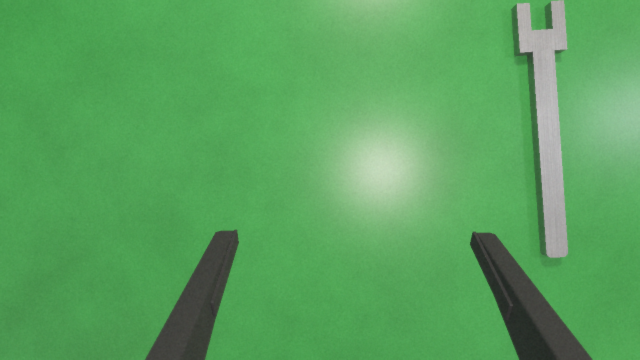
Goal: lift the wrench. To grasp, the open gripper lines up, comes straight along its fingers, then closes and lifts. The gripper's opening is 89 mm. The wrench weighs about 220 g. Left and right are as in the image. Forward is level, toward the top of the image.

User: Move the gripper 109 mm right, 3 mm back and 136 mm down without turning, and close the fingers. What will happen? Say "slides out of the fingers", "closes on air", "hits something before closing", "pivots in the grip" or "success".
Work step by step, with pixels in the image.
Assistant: Open fingertips: [432, 214] and [559, 215]
Their height above the table: 8 mm
Way in: a finger hits the wrench at [560, 220].
Answer: hits something before closing

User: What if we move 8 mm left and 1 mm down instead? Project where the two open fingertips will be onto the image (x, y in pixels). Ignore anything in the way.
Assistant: [217, 235] and [448, 237]

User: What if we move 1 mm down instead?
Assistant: [238, 235] and [469, 236]
